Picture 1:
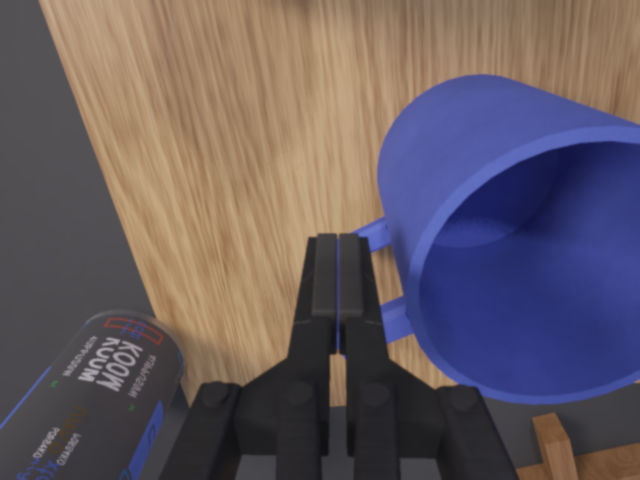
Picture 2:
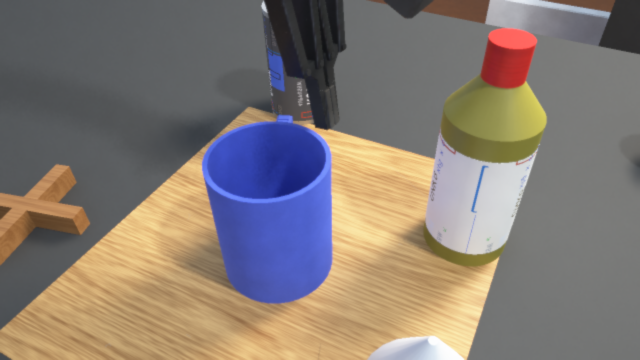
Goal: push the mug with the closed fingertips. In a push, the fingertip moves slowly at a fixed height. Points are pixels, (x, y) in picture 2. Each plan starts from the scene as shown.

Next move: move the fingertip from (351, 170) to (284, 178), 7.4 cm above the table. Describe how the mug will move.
It slides, and turns counterclockwise by about 15° (seen from above).

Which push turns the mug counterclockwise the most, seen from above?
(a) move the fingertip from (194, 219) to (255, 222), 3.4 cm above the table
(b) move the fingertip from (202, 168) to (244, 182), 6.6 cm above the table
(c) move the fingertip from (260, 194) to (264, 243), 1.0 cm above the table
(c)

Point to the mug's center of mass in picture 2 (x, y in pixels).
(275, 214)

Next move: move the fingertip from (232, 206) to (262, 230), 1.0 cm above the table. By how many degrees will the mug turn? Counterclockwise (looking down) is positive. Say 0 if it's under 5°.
0
